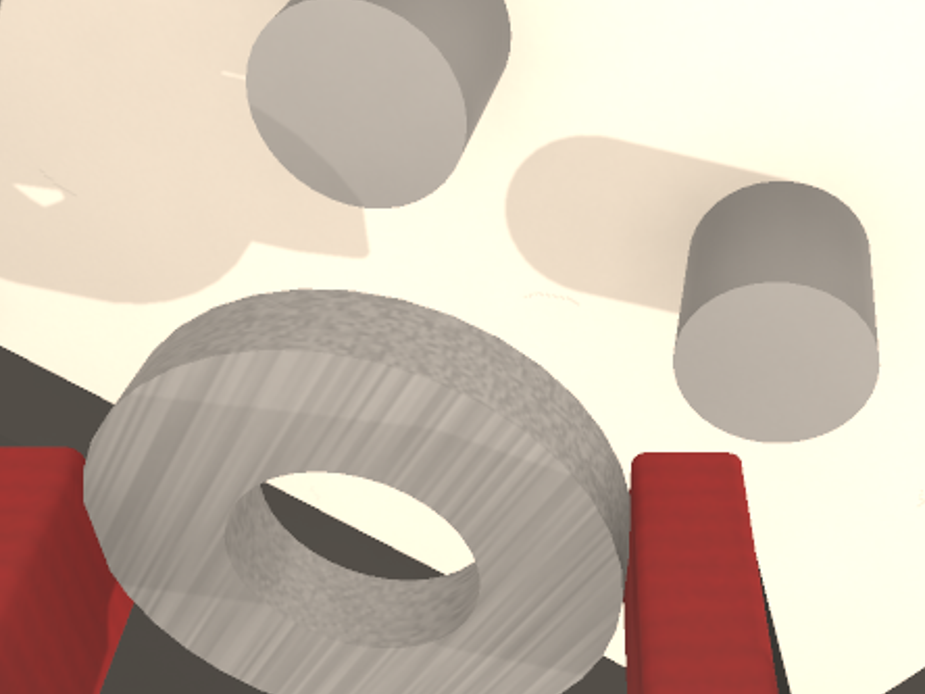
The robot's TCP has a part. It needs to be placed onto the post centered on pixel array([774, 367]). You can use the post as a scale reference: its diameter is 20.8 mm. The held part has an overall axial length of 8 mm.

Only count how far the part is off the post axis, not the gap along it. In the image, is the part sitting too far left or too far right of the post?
Left
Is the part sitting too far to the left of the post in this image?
Yes
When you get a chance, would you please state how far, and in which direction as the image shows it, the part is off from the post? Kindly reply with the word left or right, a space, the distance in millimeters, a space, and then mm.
left 33.9 mm
